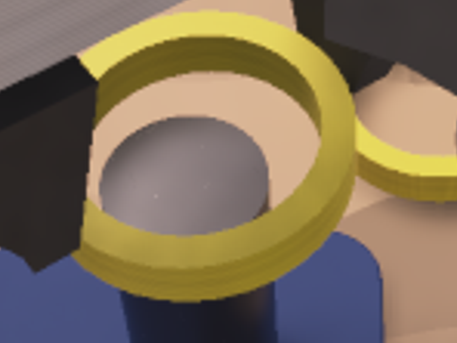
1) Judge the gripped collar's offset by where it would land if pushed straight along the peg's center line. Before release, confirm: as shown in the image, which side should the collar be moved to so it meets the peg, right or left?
Left

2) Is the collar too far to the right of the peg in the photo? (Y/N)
Y

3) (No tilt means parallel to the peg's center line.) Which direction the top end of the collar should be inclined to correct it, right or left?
It should be inclined to the right.
